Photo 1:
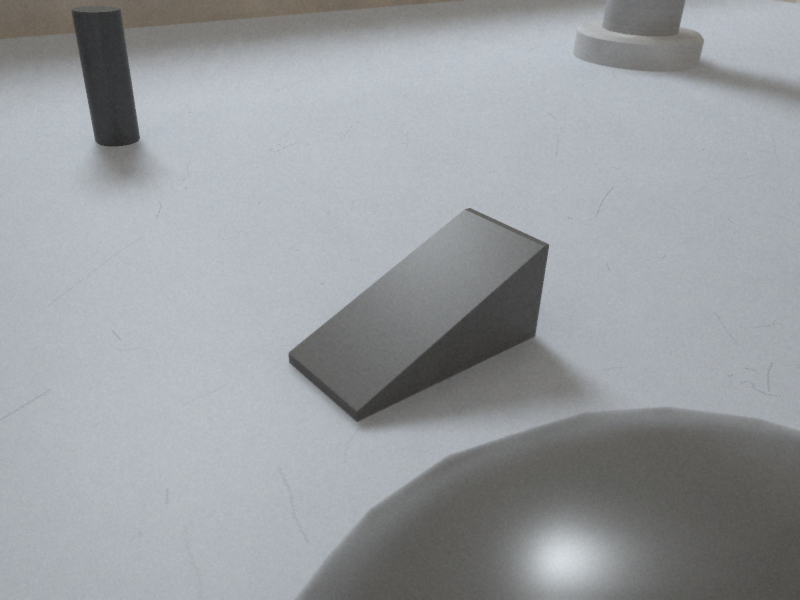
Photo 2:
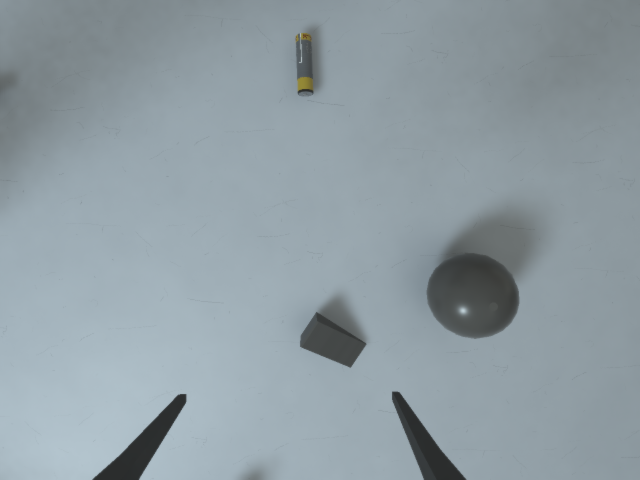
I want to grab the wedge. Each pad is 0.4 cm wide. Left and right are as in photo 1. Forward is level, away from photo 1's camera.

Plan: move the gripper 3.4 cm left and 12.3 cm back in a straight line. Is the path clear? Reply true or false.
true
